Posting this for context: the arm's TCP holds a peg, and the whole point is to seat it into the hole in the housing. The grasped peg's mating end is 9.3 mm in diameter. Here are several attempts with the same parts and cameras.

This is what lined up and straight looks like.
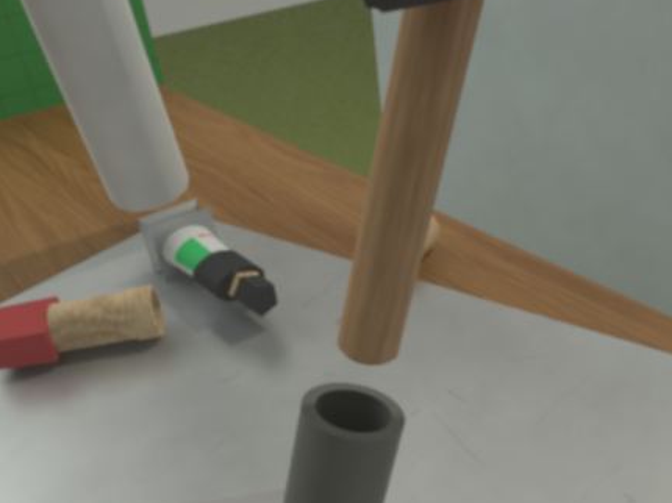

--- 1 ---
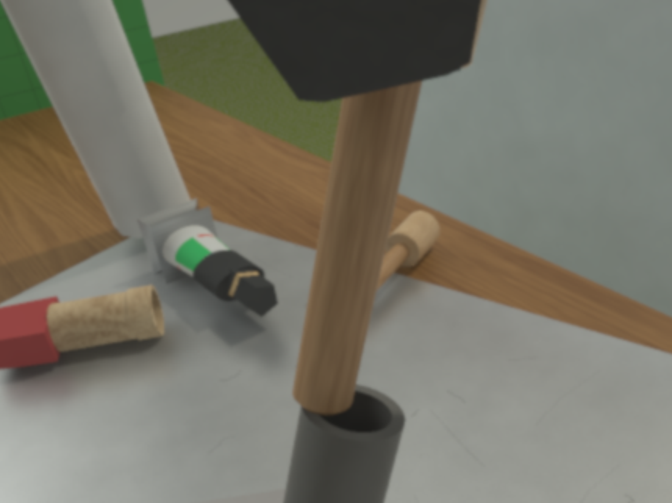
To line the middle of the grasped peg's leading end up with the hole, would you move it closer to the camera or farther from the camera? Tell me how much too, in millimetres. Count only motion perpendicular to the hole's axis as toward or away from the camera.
closer, 0.1 mm

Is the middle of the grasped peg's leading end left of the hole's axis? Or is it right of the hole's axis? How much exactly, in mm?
left, 5.2 mm

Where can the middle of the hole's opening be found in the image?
(353, 410)

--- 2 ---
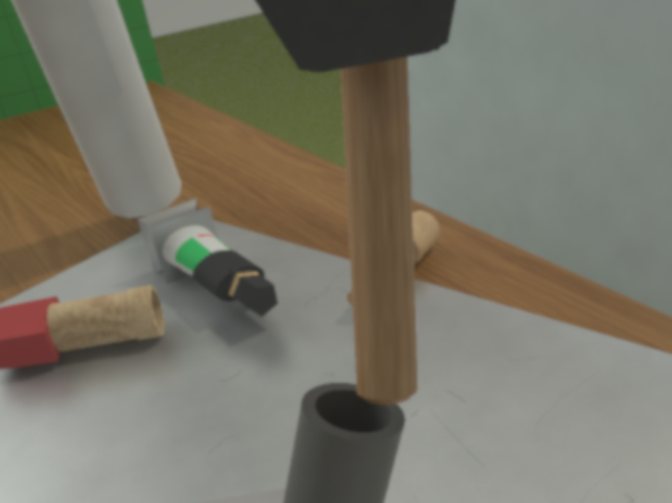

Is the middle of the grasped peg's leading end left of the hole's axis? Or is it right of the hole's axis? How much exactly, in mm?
right, 4.6 mm

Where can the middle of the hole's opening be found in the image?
(353, 410)

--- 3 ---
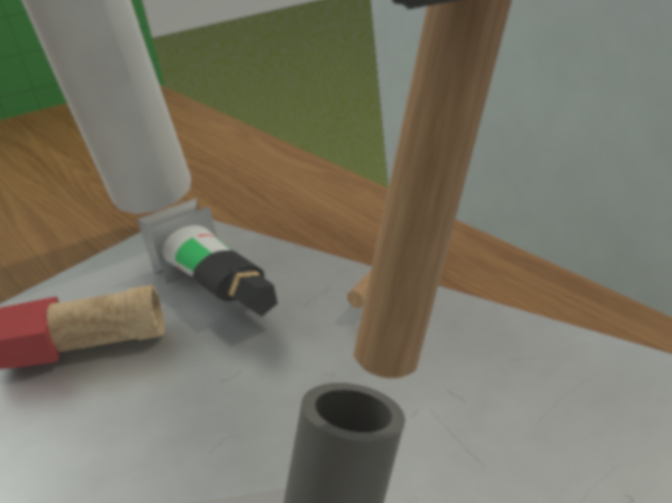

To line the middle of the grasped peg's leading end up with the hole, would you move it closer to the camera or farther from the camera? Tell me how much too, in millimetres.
farther, 4.6 mm

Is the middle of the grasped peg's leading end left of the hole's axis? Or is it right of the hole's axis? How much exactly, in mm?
right, 2.9 mm

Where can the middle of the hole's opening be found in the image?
(353, 410)

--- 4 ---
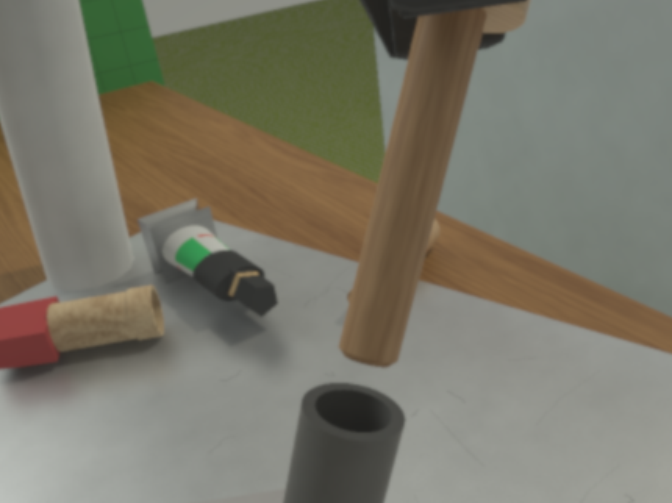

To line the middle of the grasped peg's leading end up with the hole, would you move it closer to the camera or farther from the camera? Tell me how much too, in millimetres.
closer, 1.6 mm

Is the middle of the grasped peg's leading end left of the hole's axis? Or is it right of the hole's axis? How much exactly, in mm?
right, 0.3 mm

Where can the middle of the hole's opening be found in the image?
(353, 410)

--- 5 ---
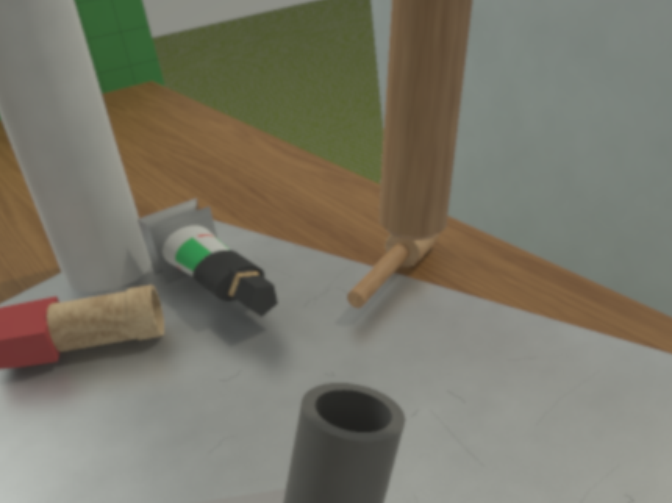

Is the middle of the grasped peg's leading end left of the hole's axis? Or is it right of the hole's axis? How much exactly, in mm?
right, 2.4 mm

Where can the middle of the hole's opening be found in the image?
(353, 410)

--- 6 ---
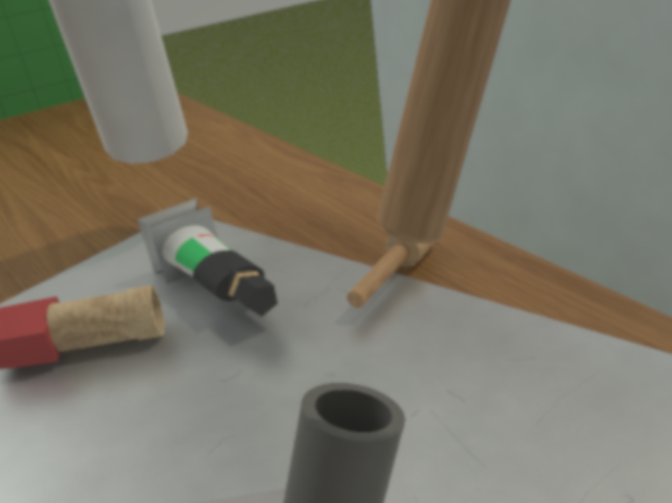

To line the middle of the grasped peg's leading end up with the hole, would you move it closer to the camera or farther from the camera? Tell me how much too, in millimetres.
farther, 0.1 mm

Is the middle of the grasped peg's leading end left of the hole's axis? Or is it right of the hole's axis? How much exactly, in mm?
right, 2.0 mm

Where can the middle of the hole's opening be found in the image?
(353, 410)

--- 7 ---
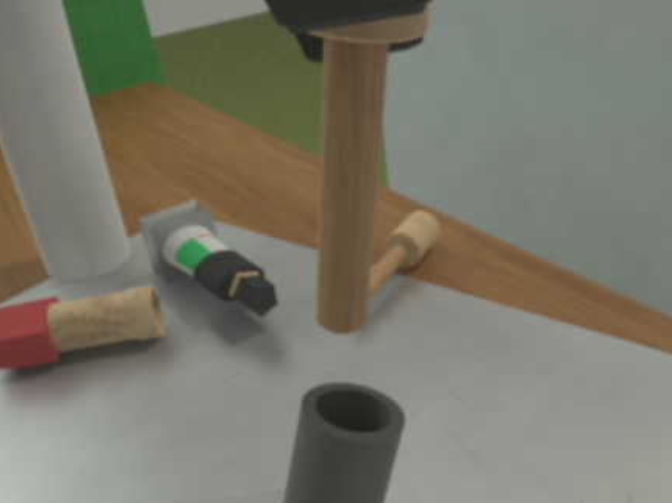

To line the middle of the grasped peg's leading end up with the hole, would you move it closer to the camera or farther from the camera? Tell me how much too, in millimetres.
closer, 25.6 mm

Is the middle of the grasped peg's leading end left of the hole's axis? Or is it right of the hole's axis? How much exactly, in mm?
left, 5.1 mm

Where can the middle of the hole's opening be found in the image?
(353, 410)
